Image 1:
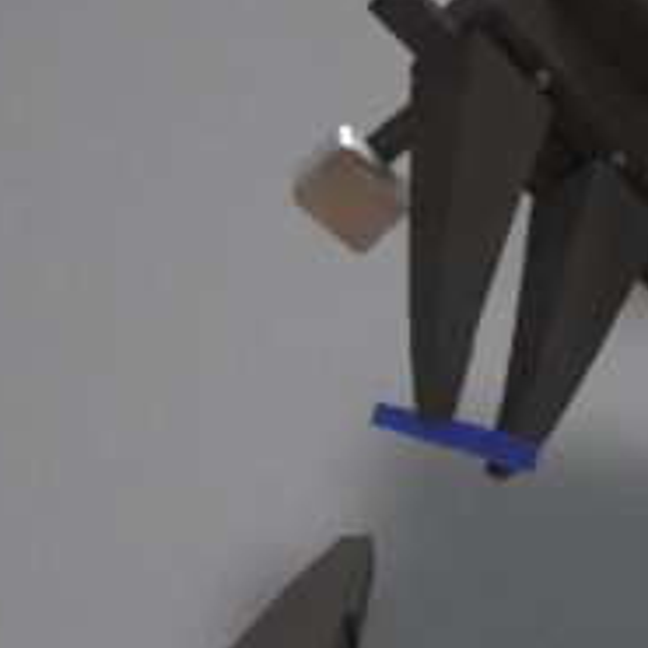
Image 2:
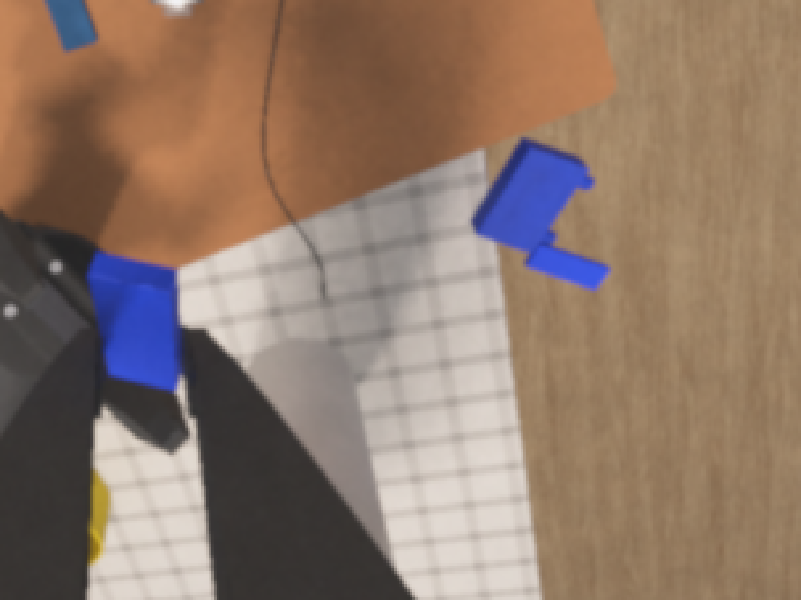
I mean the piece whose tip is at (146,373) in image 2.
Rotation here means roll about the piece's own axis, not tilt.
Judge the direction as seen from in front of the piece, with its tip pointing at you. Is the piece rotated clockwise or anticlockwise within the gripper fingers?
Anticlockwise
